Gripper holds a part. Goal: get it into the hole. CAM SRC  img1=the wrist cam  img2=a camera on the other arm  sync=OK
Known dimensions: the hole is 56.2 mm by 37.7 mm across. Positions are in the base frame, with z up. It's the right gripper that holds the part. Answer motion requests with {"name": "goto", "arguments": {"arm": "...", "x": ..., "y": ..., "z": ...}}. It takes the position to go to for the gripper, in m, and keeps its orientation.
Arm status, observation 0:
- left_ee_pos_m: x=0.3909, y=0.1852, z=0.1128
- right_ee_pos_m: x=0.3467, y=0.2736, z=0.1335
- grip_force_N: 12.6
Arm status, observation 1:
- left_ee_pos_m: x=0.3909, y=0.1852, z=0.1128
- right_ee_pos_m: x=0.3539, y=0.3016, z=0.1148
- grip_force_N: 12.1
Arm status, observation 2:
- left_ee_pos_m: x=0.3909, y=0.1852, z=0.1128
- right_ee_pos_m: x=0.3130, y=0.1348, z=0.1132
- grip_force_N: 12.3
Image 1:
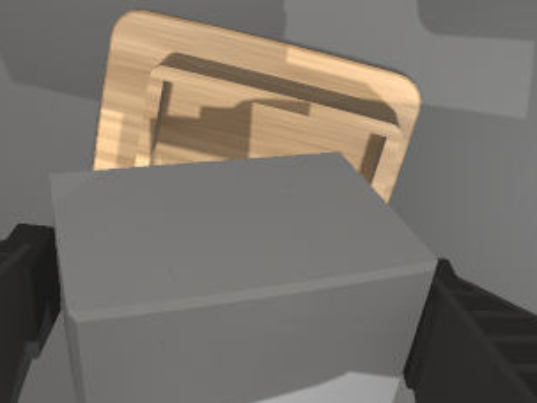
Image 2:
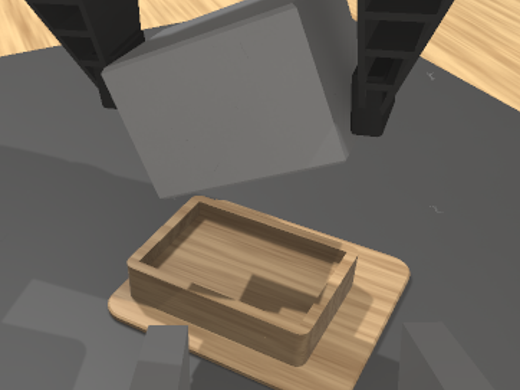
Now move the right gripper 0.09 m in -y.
{"name": "goto", "arguments": {"arm": "right", "x": 0.3130, "y": 0.0448, "z": 0.1132}}
